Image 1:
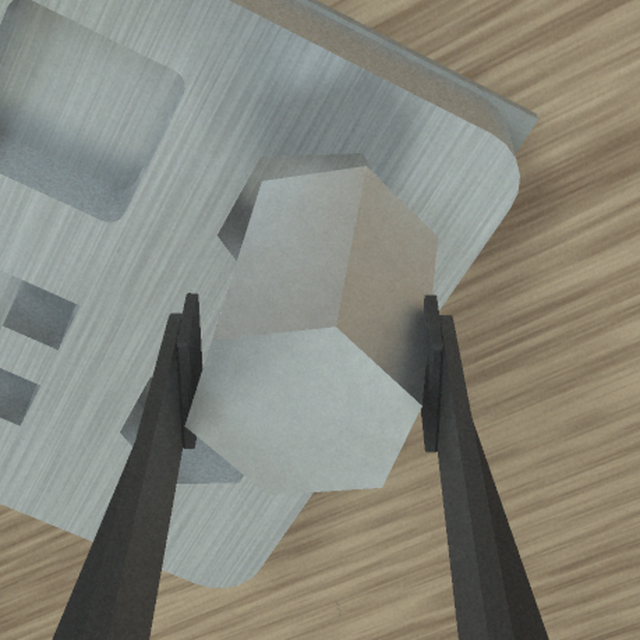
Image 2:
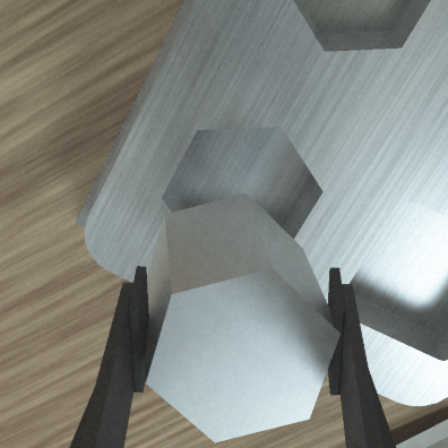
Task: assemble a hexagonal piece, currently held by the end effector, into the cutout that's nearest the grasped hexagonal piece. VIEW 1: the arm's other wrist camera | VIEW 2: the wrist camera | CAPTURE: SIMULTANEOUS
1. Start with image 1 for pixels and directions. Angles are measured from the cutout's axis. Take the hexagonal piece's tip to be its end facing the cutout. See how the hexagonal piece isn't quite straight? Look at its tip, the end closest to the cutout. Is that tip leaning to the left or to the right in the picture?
Right
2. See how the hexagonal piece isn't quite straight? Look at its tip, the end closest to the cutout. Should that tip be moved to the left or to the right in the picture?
Left
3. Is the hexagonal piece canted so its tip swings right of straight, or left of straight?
Right
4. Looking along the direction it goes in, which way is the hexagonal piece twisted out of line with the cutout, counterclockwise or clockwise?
It's twisted 11° counterclockwise out of line.
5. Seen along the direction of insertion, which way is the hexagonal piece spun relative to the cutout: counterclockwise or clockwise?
It's spun counterclockwise.
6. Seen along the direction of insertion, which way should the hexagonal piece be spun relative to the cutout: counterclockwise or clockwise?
It should be spun clockwise.
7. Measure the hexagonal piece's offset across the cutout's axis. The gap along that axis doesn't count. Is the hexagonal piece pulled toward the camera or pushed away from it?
pulled
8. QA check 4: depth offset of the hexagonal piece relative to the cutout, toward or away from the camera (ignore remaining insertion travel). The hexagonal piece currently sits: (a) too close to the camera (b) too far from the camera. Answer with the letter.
a
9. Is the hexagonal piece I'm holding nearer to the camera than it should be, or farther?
It's nearer than it should be.
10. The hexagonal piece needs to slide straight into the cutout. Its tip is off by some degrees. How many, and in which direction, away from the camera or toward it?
6 degrees, toward the camera.
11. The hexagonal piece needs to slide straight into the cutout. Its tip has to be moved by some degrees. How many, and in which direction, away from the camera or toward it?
6 degrees, away from the camera.
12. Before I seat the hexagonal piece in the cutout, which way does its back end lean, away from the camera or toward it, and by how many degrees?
Away from the camera, by 6 degrees.
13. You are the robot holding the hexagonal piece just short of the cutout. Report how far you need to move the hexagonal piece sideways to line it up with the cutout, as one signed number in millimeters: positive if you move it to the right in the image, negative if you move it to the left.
-4.0 mm
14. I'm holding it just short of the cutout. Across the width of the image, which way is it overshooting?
To the right.
